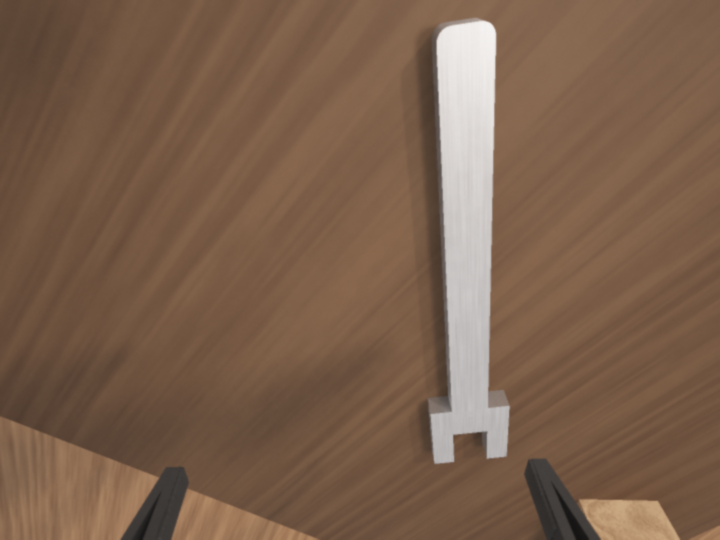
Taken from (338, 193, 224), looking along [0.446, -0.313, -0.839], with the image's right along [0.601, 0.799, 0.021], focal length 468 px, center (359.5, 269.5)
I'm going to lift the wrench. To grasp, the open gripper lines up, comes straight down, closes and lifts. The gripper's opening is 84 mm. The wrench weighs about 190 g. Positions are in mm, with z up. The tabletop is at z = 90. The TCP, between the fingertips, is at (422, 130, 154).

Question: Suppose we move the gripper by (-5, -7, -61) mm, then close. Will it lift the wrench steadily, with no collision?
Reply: No.

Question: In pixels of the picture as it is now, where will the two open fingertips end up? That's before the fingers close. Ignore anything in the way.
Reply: (211, 319) and (447, 314)

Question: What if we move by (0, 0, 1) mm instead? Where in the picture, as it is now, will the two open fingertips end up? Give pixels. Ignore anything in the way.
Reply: (184, 476) and (526, 468)

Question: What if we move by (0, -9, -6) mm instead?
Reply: (169, 466) and (486, 459)

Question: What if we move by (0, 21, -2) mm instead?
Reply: (250, 433) and (604, 425)

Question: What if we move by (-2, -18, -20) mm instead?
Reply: (158, 432) and (445, 426)
